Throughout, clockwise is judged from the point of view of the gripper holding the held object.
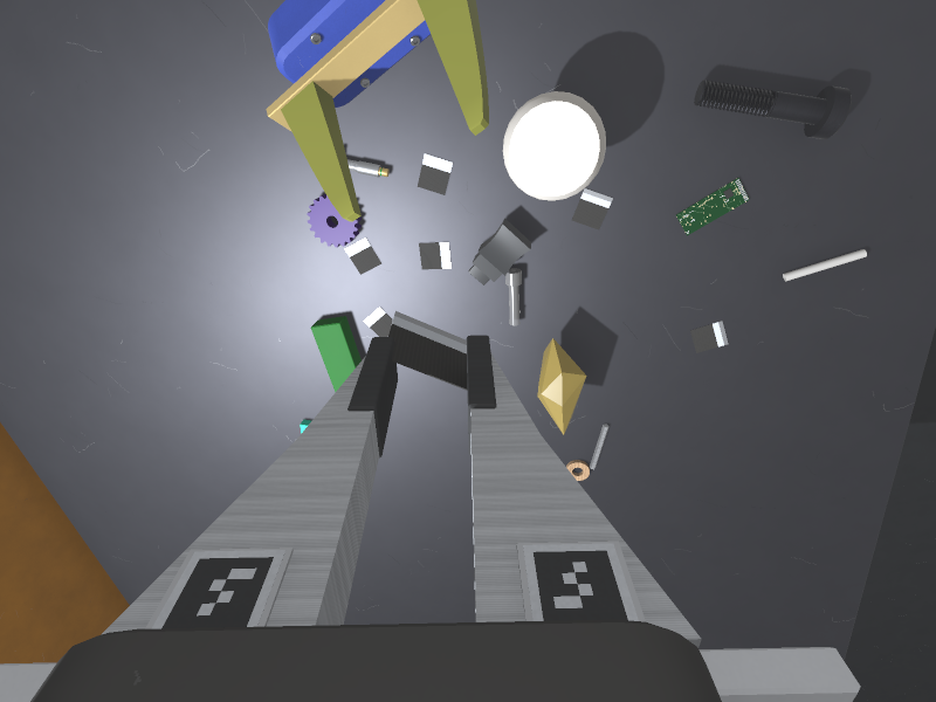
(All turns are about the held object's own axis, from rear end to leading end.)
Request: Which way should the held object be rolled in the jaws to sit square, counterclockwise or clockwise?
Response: counterclockwise
